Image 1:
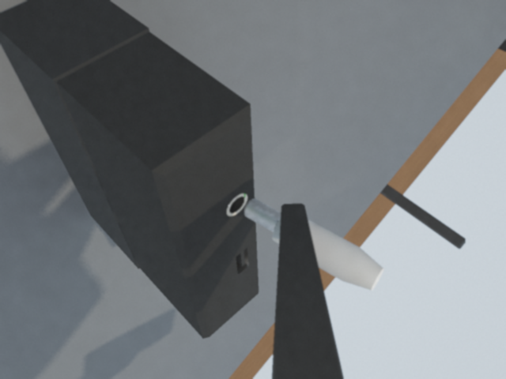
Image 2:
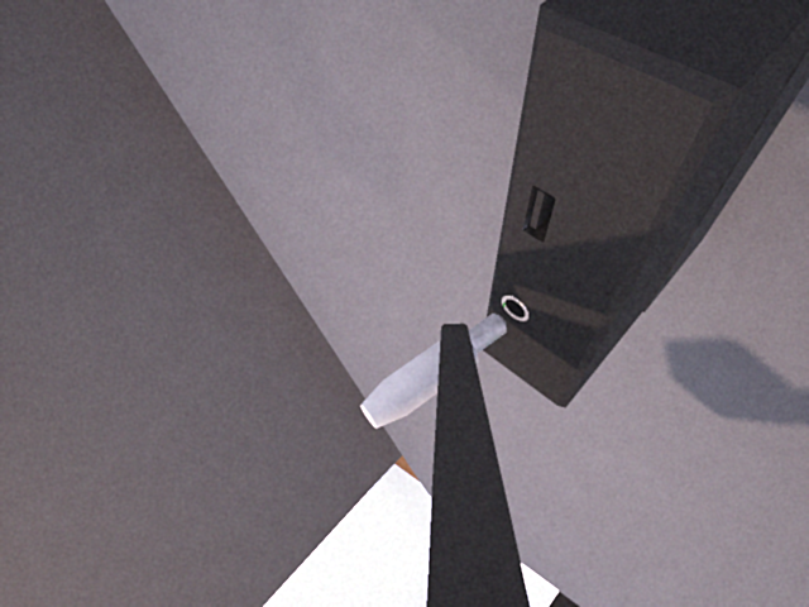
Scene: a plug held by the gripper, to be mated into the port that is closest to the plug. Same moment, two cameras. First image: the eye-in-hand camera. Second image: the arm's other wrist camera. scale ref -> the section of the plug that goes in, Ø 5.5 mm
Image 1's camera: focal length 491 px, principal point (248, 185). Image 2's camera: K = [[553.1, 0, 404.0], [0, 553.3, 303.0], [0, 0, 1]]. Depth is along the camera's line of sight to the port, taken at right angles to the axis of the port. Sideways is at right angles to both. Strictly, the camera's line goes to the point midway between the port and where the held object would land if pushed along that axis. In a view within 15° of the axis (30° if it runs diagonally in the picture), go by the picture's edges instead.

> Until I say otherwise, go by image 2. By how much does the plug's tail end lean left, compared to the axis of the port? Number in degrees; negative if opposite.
+10

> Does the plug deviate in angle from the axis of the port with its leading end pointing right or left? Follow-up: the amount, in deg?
right, 10°

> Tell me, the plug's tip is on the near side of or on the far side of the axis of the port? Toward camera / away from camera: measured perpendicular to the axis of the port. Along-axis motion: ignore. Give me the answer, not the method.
far side

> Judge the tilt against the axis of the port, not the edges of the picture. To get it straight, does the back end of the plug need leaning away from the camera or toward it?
Toward the camera
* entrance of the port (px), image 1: (237, 204)
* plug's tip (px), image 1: (248, 206)
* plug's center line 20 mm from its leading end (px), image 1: (312, 242)
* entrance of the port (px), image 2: (515, 308)
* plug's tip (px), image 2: (501, 321)
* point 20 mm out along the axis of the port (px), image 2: (460, 365)
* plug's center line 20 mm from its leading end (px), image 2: (434, 369)
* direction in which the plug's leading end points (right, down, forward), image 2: [0.80, -0.53, 0.28]
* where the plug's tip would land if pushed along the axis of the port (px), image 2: (510, 311)
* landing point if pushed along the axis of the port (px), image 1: (239, 198)

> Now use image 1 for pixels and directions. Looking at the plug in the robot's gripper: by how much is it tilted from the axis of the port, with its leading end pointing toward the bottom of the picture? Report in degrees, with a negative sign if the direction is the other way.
+10

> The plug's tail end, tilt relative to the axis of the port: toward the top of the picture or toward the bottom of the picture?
up
